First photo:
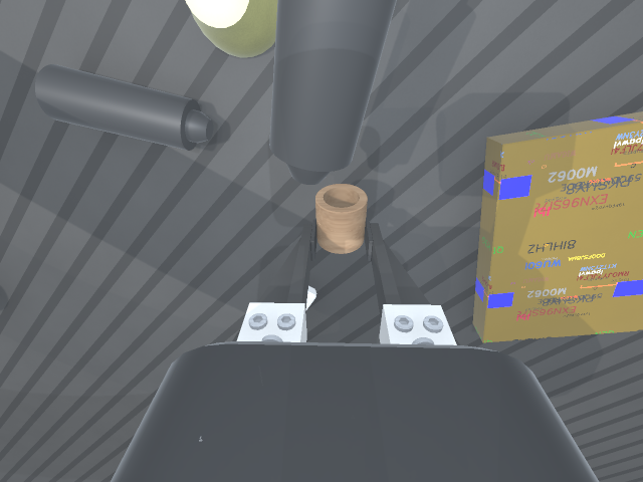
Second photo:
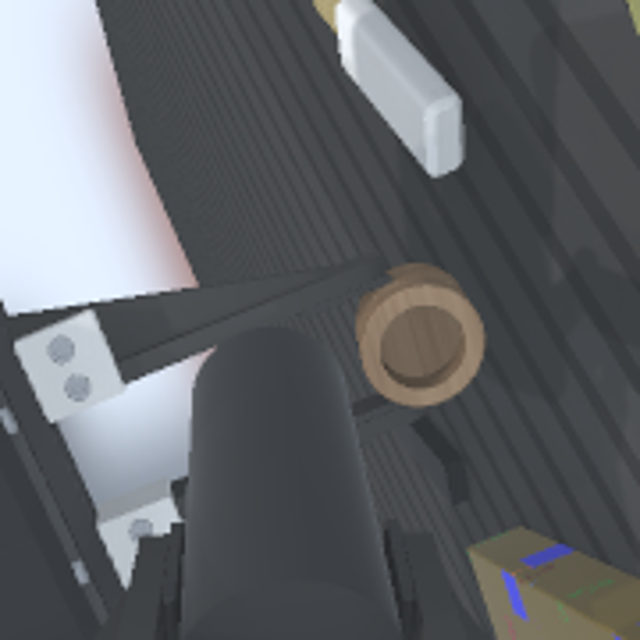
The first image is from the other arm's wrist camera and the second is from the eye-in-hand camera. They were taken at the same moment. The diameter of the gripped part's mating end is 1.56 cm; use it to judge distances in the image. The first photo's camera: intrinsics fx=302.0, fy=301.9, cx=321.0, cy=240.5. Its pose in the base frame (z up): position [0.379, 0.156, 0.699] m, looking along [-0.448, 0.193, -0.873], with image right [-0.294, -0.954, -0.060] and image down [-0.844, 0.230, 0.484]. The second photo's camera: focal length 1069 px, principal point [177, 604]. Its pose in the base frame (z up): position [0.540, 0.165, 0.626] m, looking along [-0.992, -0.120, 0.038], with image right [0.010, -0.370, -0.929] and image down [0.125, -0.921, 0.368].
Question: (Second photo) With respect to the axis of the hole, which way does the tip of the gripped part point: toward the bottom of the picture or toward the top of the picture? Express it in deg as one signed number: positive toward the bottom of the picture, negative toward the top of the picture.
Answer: -11

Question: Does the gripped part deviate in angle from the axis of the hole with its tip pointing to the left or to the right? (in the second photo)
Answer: Left

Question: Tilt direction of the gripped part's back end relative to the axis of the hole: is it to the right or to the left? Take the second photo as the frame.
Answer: Right

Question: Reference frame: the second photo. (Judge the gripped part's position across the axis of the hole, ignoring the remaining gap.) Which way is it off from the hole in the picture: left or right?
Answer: Left
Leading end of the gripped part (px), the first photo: [307, 176]
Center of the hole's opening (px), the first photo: [341, 197]
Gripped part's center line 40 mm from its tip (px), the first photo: [332, 27]
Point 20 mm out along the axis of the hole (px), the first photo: [342, 154]
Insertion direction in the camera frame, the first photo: [0.03, 0.74, 0.67]
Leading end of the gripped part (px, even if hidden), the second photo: [266, 374]
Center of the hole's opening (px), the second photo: [422, 347]
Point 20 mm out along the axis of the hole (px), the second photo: [434, 375]
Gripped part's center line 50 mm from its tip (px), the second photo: [280, 541]
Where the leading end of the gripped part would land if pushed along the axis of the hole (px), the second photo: [270, 338]
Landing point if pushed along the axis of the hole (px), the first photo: [311, 236]
